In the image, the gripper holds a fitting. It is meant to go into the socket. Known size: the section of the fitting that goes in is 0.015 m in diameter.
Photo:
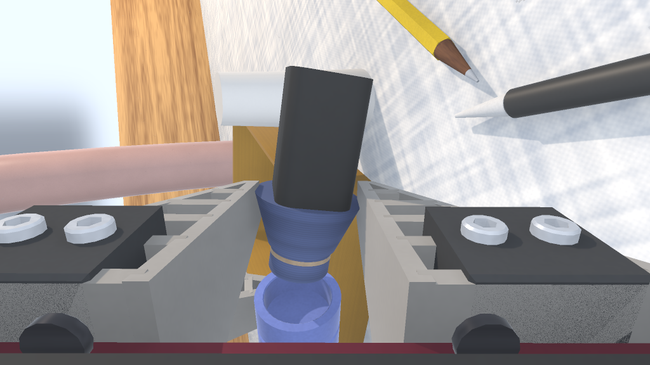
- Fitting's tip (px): (298,268)
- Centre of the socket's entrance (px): (298,294)
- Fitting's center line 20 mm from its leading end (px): (309,193)
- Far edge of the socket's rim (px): (297,270)
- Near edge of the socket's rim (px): (298,322)
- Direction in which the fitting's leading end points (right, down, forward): [-0.15, 0.95, 0.26]
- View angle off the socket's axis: 42°
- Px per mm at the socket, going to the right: 4.0
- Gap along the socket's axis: 5.9 mm
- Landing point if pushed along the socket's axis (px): (298,285)
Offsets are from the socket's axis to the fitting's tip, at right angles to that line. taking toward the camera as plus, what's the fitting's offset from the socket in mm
-3.2 mm
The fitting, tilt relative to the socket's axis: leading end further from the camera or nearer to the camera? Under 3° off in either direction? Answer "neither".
Nearer
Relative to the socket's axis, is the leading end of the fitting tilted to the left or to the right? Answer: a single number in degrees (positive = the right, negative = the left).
-9
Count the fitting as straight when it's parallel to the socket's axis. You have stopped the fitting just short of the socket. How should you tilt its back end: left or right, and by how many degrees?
Left, 9°
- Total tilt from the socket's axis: 17°
